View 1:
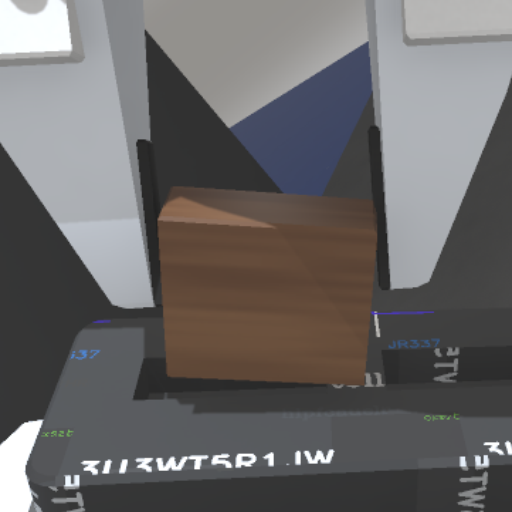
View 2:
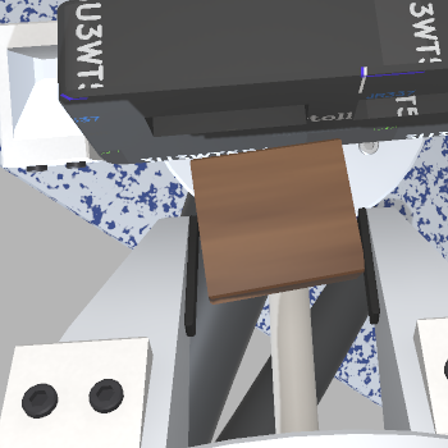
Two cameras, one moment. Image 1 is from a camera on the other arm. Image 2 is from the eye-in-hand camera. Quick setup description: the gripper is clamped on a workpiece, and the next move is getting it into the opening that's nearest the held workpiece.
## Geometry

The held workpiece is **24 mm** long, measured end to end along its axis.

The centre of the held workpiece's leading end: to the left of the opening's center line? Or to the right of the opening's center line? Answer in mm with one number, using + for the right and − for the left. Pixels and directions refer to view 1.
5.2
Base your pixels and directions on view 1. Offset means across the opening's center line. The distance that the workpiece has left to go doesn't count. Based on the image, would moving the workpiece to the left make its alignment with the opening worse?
No
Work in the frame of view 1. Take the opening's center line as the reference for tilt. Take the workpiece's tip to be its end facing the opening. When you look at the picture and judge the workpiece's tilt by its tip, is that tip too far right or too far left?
The tip is too far left.
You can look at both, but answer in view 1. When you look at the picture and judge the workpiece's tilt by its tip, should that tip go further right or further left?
The tip should go further right.
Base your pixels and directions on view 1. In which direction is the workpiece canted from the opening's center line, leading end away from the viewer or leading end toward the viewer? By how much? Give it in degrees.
Away, 1°
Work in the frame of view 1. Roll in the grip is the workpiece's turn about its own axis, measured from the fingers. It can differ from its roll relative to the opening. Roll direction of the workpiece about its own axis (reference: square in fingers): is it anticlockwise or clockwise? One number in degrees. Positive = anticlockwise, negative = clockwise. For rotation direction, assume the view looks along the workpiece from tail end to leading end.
-3
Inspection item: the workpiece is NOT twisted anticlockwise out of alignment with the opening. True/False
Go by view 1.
True
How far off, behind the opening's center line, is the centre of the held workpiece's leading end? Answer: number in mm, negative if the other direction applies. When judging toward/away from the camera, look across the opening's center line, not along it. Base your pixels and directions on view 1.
-5.4
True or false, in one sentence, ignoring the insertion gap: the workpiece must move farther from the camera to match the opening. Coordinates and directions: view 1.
True, it must move farther from the camera.
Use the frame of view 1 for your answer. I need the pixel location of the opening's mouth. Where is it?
(233, 375)
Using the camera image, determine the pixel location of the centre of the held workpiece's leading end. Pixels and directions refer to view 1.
(269, 363)
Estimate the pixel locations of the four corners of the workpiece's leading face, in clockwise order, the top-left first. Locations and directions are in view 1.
(181, 341), (360, 349), (360, 385), (171, 377)
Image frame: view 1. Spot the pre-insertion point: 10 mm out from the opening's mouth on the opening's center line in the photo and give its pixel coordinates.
(227, 317)
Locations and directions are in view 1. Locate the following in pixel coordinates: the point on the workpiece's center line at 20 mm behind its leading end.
(271, 234)
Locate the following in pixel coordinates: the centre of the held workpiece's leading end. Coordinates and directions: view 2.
(265, 155)
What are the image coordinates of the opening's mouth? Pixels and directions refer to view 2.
(229, 121)
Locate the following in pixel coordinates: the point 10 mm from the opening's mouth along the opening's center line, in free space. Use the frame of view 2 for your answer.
(234, 176)
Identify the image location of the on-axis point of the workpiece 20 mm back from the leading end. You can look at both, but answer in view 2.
(284, 266)
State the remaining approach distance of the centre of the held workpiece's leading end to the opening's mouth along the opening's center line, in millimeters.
5.3 mm
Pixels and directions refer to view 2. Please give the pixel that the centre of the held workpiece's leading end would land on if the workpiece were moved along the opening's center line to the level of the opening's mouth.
(263, 127)
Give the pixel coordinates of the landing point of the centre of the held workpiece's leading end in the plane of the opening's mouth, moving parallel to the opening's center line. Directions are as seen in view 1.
(271, 393)
